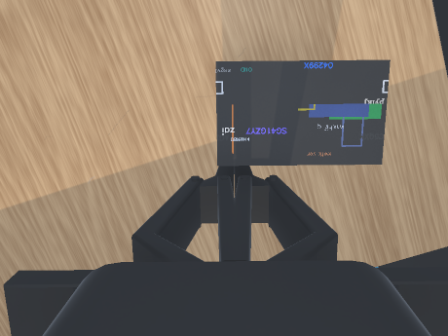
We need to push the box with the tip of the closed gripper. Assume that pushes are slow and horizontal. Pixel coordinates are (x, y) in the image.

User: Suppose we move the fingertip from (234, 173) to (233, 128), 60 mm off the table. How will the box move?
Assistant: It slides, and turns clockwise by about 20° (seen from above).
